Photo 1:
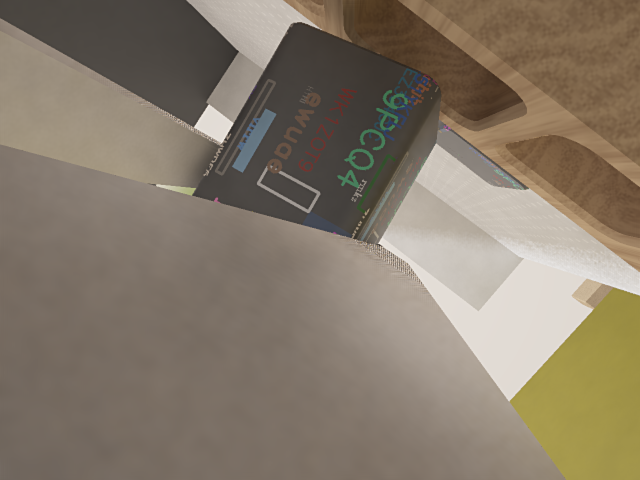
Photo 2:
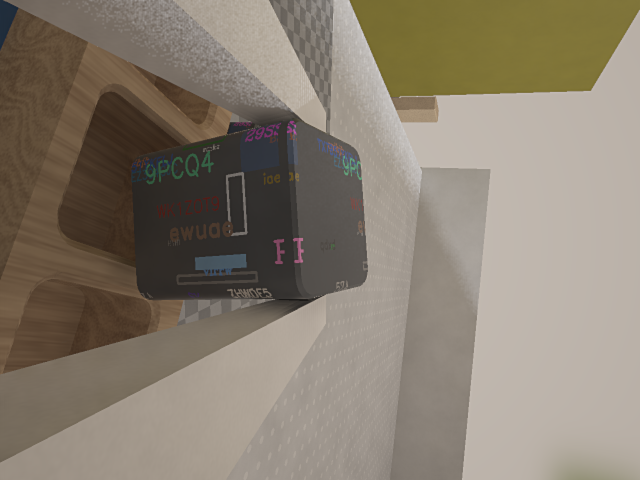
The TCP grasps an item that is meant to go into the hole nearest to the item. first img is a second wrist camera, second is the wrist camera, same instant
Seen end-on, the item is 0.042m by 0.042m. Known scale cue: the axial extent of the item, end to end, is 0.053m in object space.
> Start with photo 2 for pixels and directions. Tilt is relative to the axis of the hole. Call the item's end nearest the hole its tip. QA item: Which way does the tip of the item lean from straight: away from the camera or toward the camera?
The tip leans 7° away from the camera.

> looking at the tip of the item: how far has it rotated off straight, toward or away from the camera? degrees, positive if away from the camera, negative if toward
+7°

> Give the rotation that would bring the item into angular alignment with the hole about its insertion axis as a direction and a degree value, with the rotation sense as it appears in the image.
clockwise 17 deg

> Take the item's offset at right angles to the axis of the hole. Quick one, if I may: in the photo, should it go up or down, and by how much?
Up, 11.7 mm

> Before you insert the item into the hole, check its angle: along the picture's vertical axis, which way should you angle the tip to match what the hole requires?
Up

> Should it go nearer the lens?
Yes

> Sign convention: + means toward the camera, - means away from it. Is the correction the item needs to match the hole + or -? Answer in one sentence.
The correction is +.
